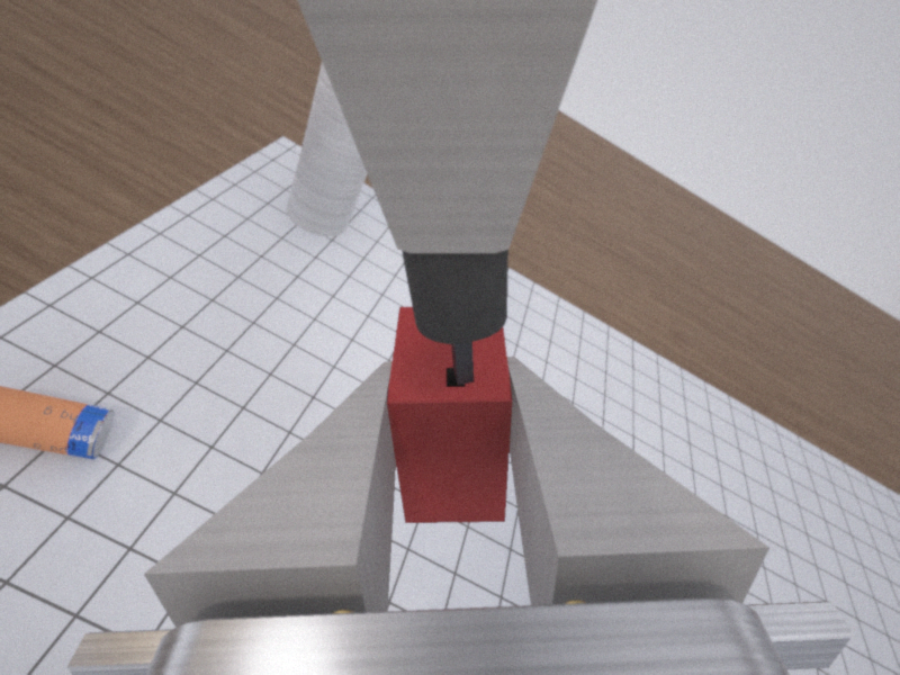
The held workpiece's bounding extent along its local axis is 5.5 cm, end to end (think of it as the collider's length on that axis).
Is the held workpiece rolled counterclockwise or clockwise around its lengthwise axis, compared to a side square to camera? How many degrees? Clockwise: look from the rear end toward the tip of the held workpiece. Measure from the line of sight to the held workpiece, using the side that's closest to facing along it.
7° counterclockwise
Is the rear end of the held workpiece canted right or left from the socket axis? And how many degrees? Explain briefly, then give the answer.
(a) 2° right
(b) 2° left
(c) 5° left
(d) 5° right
Tip at (455, 345)
20 mm back along its center line: (450, 282)
If it were straight, that would be at (453, 280)
The difference has a component of 2.6 px left
At about 4.29 px/mm, that's 2.6 / 4.29 = 0.6 mm
Its rear end leans asin(0.6 / 20) = 2° that way, so its tip points right
Answer: b
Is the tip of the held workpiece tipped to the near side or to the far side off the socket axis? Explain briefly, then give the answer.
Tip at (455, 345)
20 mm back along its center line: (450, 282)
If it were straight, that would be at (453, 280)
The difference has a component of 2.0 px to the near side
At about 2.36 px/mm, that's 2.0 / 2.36 = 0.8 mm
Its rear end leans asin(0.8 / 20) = 2° that way, so its tip points to the far side
Answer: Far side
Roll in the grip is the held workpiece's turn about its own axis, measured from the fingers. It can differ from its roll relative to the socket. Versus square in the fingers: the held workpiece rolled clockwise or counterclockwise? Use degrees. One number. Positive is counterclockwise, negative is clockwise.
11
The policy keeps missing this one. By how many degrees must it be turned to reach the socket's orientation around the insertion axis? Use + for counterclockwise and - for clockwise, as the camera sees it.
-10°
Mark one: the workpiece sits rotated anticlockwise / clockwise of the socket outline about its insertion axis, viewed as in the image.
anticlockwise
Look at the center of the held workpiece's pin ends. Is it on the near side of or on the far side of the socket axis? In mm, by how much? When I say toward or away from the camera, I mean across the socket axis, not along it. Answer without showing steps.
1.7 mm to the near side
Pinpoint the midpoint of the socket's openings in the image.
(455, 348)
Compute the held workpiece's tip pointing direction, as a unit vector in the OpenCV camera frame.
[0.06, 0.74, 0.66]
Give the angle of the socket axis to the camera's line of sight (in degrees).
50
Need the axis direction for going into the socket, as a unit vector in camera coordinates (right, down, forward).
[0.03, 0.77, 0.63]
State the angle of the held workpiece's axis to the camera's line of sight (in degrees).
47
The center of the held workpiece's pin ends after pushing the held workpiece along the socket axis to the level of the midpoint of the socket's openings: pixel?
(455, 352)
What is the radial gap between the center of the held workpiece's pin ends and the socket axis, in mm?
1.7
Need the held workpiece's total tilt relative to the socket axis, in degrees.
3
